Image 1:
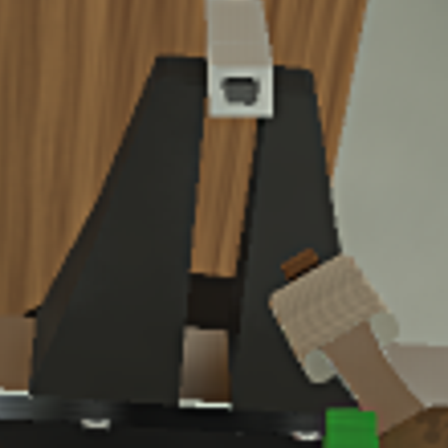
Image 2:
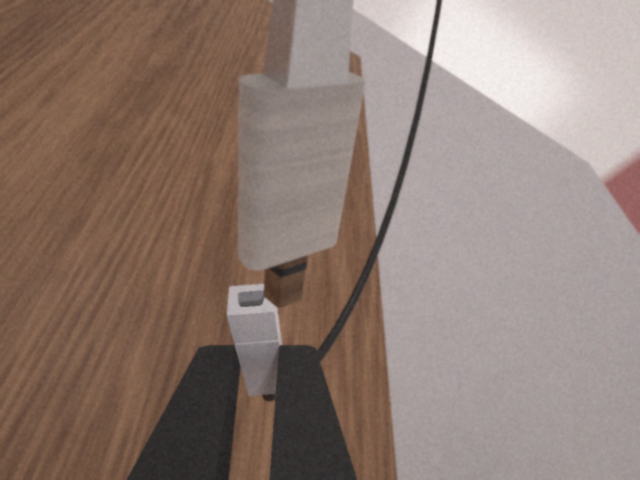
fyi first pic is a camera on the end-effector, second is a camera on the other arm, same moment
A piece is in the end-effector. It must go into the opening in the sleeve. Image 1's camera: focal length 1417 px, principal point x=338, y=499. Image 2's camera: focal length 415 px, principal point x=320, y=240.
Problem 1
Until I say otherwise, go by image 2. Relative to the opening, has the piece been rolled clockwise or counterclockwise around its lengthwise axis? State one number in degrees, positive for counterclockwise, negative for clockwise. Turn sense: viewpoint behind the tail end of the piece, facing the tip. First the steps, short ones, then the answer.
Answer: Across its tip, its midline runs from x=268, y=302 to x=300, y=290
Matched to the opening, that would run from x=266, y=296 to x=302, y=297
So it's rolled about 29° counterclockwise
Answer: 29

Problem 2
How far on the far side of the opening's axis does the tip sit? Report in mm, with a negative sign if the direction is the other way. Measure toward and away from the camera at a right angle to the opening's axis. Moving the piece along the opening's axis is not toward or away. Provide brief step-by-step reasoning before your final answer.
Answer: Image 2: tip at x=284, y=296, opening at x=251, y=298
Image 1: tip at x=300, y=265, opening at x=241, y=91
Let g be the gap along the axis, d the offset away from image 2's camera, and s the offset to the right in image 2
s ≈ 4.8 mm
In image 2 it looks -0.6 mm out along the axis: 0.64 g + 0.77 d - 0.04 s = -0.6
In image 1 it looks 21.9 mm out along the axis: 0.35 g - 0.94 d = 21.9
Solving: g = 18.9 mm, d = -16.3 mm
Answer: -16.3

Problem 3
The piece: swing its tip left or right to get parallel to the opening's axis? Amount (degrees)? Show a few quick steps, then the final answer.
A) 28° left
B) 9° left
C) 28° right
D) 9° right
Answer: Tip at x=284, y=296
30 mm back along its center line: x=310, y=27
If it were straight, that would be at x=256, y=36
The difference has a component of 59.3 px right
At about 12.93 px/mm, that's 59.3 / 12.93 = 4.6 mm
Its tail end leans asin(4.6 / 30) = 9° that way, so its tip points left
Answer: D

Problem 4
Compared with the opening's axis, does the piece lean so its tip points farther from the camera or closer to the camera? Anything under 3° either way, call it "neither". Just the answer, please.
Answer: closer

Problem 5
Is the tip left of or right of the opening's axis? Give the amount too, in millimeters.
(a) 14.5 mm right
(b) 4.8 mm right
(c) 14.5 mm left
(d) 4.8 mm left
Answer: b
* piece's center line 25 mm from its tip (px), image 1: x=349, y=343
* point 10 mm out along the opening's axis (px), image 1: x=245, y=120
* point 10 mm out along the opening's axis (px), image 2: x=243, y=260
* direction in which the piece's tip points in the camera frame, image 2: [-0.12, 0.80, 0.59]
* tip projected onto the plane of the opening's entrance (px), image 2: x=293, y=374
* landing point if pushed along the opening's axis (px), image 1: x=289, y=202

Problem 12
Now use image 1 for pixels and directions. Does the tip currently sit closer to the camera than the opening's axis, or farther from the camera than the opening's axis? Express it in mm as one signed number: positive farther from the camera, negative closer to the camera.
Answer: 16.5

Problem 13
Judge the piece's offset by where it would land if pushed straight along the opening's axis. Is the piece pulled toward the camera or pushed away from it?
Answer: pushed
